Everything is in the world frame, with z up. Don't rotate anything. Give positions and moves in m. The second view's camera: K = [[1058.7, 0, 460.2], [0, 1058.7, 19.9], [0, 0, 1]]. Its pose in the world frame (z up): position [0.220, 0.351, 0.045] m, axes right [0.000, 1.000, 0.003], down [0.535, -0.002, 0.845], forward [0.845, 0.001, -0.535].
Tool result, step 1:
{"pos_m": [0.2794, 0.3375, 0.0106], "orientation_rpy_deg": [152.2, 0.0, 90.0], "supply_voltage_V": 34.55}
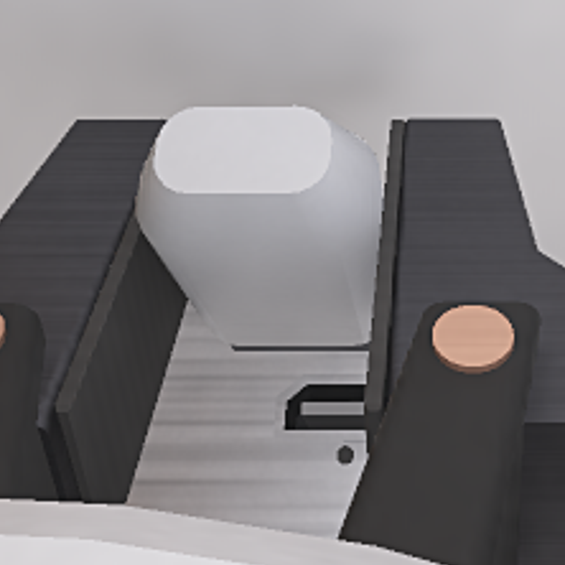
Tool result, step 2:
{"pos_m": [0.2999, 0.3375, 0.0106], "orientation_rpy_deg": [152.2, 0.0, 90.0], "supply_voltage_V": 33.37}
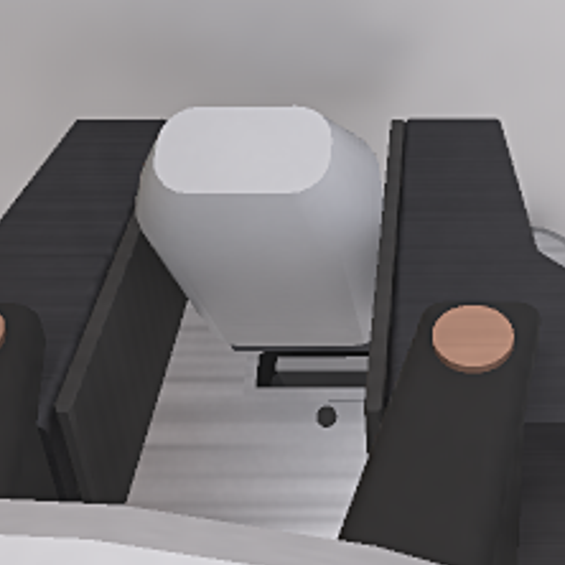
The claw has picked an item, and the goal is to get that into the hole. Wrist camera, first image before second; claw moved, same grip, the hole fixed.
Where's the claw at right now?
[0.2999, 0.3375, 0.0106]
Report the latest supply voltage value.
33.37 V
